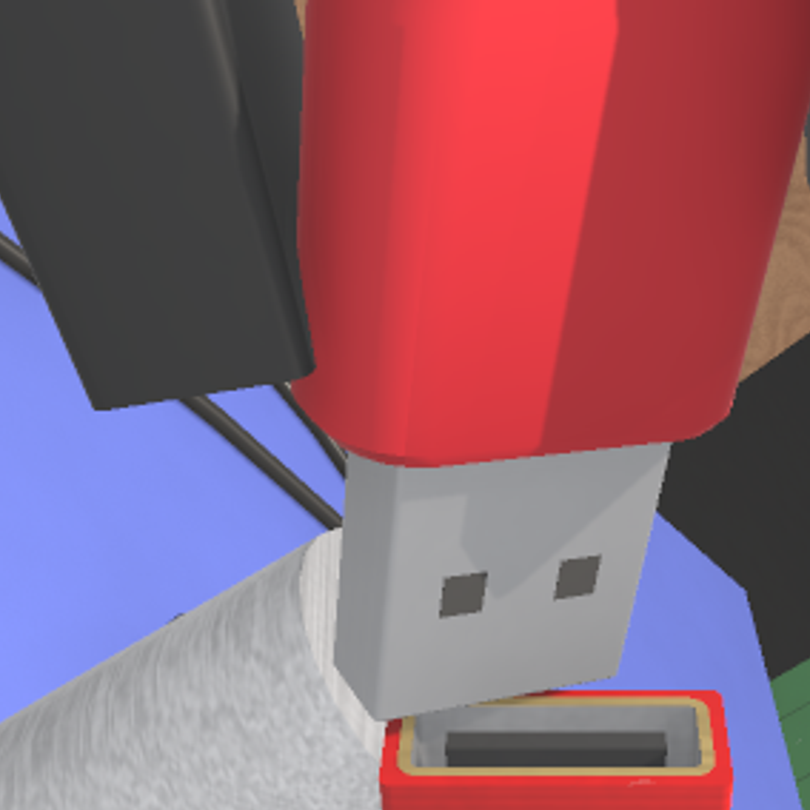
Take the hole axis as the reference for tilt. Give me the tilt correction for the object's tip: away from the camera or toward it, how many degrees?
Toward the camera, 3°
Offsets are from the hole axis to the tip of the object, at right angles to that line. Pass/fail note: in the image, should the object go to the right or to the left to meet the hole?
To the right
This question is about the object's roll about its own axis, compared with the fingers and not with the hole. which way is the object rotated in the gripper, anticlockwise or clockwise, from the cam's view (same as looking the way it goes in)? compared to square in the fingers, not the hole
anticlockwise
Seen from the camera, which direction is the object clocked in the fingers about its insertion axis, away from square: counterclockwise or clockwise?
counterclockwise
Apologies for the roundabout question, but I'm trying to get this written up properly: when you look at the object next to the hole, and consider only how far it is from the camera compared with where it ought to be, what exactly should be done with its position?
Move it closer to the camera
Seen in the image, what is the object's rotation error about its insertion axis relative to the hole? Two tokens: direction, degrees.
anticlockwise 30
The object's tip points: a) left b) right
a
